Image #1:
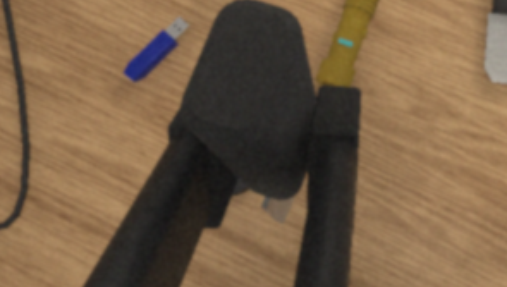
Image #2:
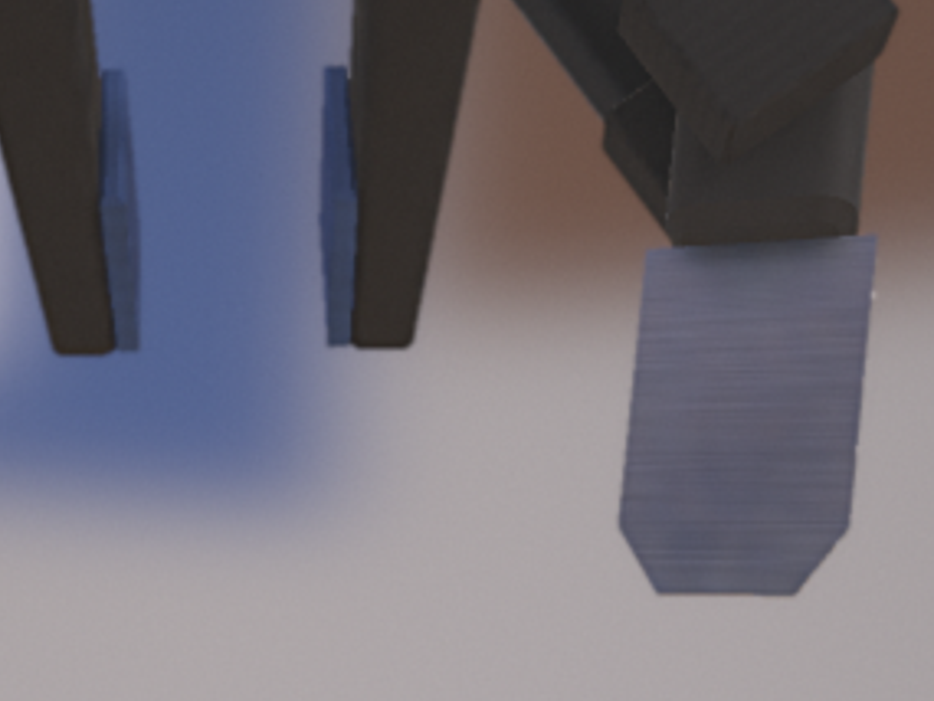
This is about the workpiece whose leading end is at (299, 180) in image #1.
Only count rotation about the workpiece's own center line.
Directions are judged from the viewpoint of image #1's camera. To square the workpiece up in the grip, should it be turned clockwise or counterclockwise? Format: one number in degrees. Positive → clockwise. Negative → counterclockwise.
-15

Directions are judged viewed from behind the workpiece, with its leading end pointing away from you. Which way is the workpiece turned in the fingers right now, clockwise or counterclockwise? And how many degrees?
Clockwise, 15 degrees

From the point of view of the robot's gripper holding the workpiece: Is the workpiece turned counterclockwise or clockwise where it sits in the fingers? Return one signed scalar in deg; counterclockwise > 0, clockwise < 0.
-15

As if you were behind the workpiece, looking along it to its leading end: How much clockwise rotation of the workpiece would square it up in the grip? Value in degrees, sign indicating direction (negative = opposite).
-15

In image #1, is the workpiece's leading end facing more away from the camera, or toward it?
Away
